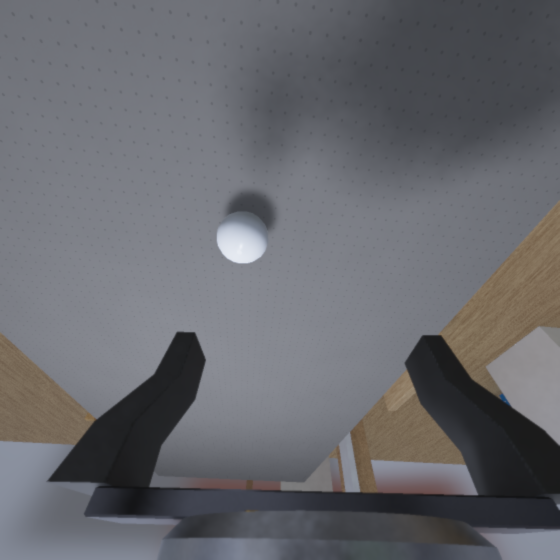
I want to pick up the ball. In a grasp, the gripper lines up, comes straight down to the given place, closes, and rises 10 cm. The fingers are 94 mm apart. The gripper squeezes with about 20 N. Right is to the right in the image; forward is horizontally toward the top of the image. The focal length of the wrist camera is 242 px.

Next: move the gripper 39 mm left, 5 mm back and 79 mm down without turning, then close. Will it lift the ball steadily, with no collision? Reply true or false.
false

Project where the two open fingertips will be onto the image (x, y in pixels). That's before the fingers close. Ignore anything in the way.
(176, 253) and (309, 254)

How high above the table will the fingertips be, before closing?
37 mm

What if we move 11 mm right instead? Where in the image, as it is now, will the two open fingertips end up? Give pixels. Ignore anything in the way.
(226, 347) and (438, 350)
